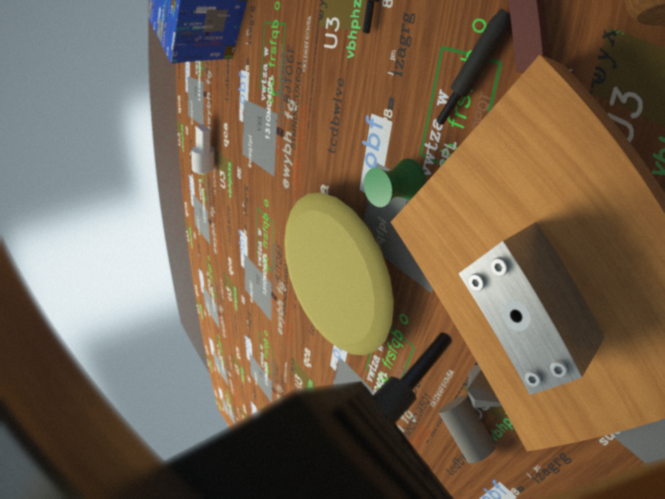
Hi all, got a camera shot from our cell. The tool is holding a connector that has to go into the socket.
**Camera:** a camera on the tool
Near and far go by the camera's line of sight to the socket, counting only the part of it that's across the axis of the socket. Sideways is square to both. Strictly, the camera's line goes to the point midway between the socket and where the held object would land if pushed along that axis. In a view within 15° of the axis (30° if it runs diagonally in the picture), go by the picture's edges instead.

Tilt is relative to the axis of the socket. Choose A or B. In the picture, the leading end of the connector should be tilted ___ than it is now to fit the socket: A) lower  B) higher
A
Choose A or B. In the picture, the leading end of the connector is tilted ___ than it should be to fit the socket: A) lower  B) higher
B
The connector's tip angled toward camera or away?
toward
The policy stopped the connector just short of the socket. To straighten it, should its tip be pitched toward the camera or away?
Its tip should be pitched away from the camera.
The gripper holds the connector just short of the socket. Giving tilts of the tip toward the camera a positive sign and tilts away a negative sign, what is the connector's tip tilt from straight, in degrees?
+14°
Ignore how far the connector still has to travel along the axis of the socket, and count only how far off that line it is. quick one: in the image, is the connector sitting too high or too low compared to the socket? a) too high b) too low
a
